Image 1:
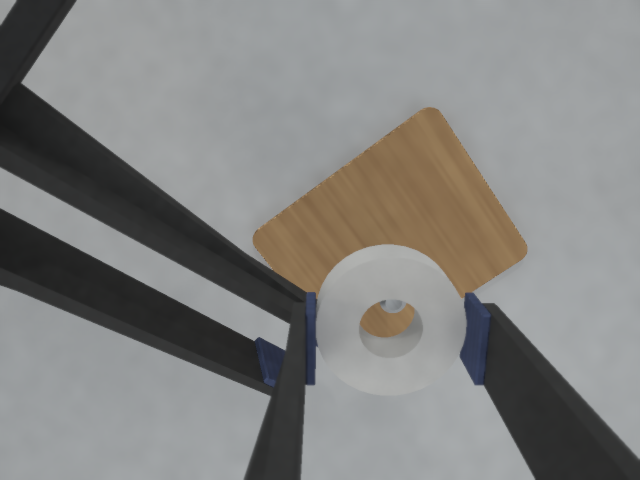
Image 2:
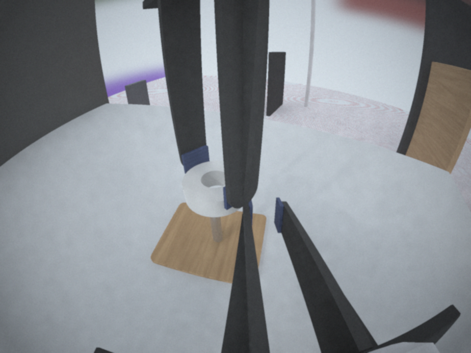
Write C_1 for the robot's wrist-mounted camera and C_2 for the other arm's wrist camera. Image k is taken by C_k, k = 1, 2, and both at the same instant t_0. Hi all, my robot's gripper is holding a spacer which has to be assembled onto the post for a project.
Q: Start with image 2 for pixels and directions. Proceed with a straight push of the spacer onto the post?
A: Yes. It's lined up and straight, so slide it straight on.
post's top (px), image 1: [393, 302]
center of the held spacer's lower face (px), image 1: [385, 310]
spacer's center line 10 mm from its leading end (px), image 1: [389, 325]
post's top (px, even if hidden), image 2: [212, 195]
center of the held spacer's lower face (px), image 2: [216, 194]
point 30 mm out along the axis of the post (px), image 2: [208, 155]
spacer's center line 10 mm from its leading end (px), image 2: [215, 181]
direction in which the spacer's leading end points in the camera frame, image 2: [0.02, 0.80, 0.61]
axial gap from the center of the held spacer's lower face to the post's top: 2.7 mm
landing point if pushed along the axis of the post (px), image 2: [216, 197]
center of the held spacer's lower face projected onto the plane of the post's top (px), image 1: [384, 306]
